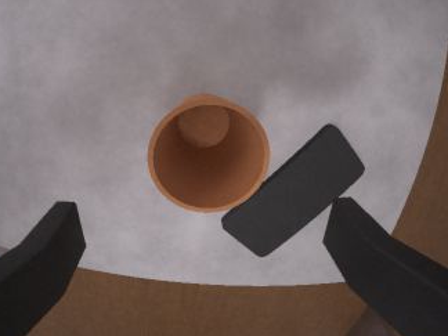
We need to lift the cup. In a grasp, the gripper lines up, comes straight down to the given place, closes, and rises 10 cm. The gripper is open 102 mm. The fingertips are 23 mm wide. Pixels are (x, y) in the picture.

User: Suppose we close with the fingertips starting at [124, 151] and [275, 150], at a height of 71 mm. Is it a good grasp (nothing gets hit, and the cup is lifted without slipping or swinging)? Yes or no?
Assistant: Yes
